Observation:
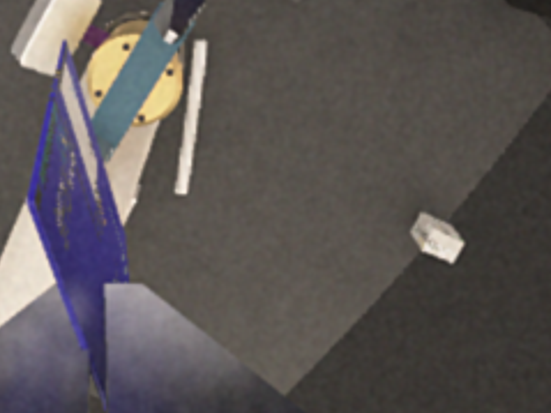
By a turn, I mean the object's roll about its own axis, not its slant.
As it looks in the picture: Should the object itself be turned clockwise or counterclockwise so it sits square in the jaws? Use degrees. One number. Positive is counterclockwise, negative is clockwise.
-16
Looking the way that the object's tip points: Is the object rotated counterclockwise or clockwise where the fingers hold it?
Counterclockwise
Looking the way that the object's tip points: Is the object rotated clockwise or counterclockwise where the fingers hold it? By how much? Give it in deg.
Counterclockwise, 16 degrees
